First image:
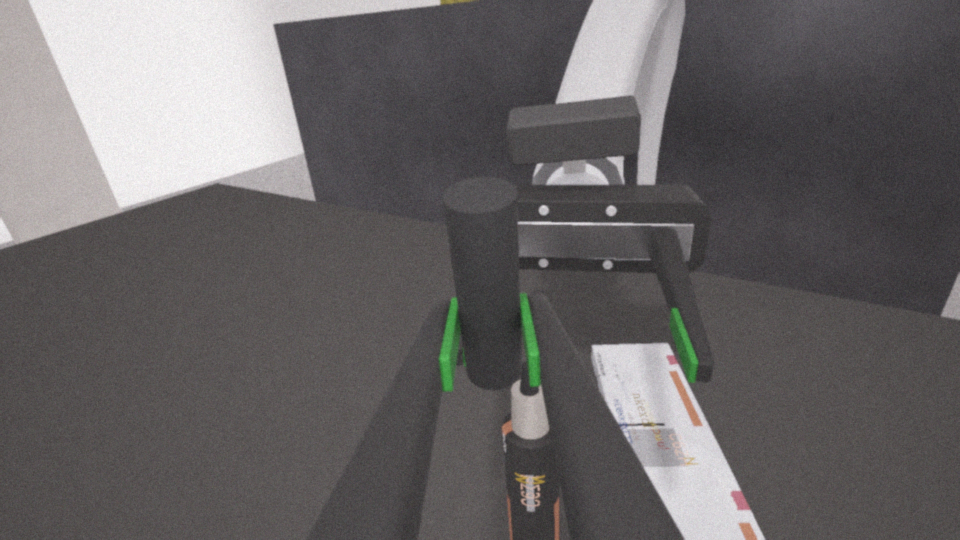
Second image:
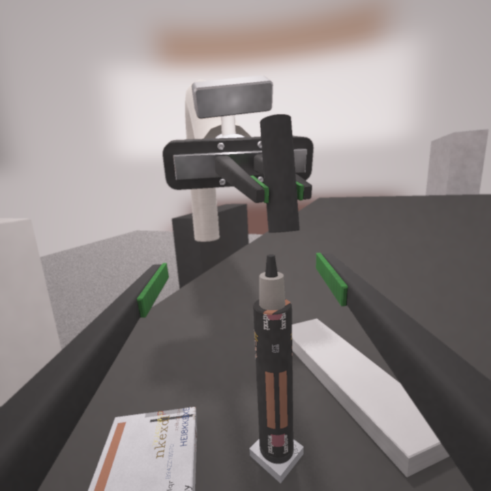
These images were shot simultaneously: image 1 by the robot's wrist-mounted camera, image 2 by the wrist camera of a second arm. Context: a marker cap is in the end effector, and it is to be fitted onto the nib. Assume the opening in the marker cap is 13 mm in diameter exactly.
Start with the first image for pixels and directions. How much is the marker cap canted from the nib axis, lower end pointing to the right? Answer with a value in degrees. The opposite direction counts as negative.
0
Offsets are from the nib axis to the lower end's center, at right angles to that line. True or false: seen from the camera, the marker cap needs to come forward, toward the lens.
False
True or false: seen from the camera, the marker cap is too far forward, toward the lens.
True
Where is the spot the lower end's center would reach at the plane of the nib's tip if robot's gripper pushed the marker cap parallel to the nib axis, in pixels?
[495, 391]
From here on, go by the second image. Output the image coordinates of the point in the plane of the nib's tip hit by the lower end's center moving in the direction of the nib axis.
[284, 247]
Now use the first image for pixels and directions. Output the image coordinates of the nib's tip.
[528, 364]
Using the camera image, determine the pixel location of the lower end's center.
[494, 368]
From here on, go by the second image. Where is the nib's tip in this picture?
[270, 255]
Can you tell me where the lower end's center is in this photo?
[284, 231]
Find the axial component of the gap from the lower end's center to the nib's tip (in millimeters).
8 mm
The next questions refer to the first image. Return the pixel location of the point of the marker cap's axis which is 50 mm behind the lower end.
[481, 214]
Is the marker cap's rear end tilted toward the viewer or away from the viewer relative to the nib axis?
Toward
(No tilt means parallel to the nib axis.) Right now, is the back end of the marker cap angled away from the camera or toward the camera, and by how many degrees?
Toward the camera, 11 degrees
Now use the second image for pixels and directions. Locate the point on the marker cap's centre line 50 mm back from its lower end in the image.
[276, 130]
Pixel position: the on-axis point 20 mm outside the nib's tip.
[269, 212]
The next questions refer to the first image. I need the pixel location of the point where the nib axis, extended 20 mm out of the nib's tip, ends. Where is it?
[526, 309]
